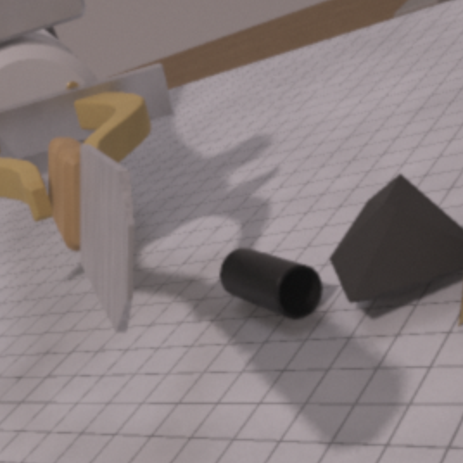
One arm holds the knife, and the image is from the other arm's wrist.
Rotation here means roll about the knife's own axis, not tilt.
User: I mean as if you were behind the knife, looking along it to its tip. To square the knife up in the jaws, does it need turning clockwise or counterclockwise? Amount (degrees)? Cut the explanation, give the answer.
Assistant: clockwise, 16.7°
